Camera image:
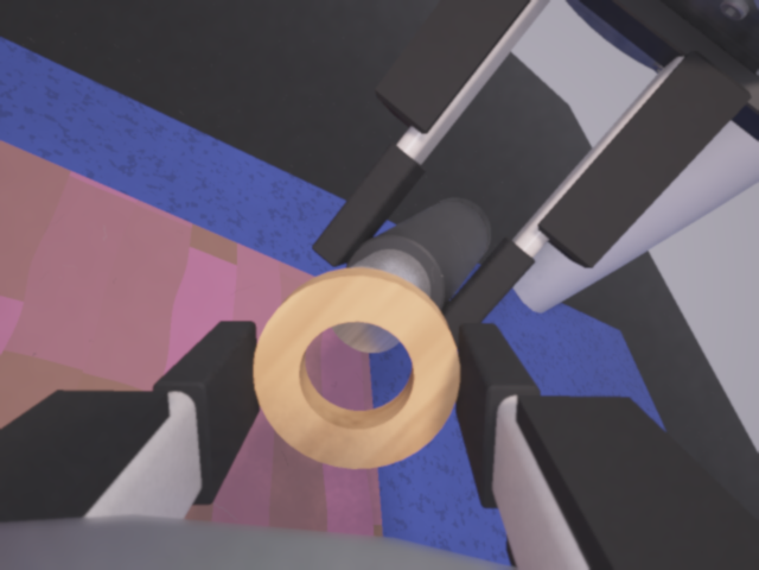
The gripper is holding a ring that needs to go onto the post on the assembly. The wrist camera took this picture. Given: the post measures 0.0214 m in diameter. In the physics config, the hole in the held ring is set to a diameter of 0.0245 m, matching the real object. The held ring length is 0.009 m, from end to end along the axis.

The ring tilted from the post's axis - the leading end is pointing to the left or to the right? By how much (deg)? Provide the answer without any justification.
18.7° left
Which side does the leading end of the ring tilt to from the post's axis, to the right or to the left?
Left
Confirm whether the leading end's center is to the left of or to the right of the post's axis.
Right
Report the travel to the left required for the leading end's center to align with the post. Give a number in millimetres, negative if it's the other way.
0.7
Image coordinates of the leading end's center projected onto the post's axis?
(355, 320)
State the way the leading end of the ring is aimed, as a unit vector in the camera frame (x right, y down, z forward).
[0.01, -0.23, 0.97]
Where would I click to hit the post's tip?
(366, 310)
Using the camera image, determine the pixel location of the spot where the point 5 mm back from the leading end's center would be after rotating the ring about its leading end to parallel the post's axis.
(350, 370)
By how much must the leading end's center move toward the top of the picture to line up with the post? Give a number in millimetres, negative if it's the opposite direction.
9.9
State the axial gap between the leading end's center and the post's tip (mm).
7.2
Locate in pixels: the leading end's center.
(358, 361)
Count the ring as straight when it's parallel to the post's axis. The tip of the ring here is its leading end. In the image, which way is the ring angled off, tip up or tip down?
Tip down
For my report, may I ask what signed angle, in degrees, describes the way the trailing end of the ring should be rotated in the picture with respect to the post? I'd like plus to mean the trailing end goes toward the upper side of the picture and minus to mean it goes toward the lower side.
-3.3°
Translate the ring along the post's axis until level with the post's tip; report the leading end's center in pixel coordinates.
(369, 349)
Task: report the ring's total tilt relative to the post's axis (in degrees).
19.0
